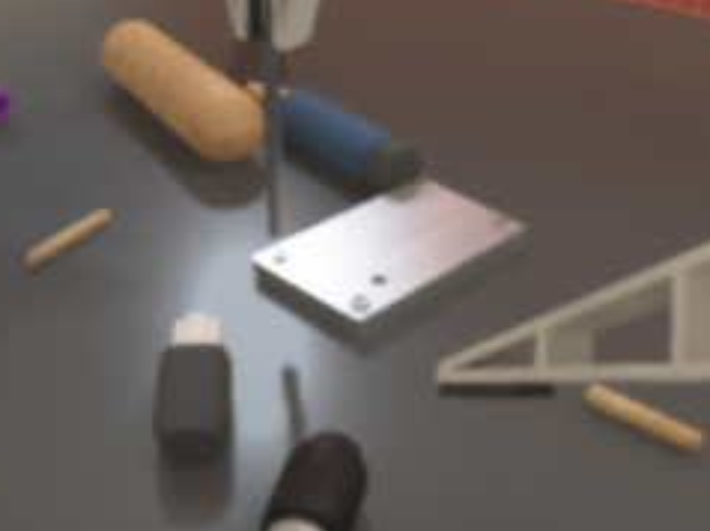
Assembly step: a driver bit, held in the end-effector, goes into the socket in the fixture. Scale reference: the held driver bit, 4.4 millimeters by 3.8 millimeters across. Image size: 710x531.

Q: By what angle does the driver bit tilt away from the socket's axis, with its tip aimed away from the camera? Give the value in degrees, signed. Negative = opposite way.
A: 0

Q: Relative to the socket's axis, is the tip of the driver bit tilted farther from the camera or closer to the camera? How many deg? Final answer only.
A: 0°

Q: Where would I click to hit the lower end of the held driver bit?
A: [276, 234]

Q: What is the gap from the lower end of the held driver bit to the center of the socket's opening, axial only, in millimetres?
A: 16

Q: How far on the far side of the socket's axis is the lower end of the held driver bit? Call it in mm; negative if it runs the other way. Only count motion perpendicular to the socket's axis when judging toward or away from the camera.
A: -1

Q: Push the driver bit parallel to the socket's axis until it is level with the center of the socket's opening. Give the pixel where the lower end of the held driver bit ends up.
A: [278, 283]

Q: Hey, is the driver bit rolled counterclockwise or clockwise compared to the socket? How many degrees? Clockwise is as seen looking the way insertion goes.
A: Unclear from this view: probably between 56° clockwise and 25° counterclockwise. I'd look again from closer, or from another side.

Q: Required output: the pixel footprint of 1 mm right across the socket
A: 3.5

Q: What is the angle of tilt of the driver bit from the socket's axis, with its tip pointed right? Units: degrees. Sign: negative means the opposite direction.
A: 0

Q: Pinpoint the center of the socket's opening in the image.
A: [378, 279]

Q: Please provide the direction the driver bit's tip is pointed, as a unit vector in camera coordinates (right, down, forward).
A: [-0.03, 0.74, 0.67]

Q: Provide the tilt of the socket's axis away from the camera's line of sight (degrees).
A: 57

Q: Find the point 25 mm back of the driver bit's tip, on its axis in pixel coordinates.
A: [273, 152]
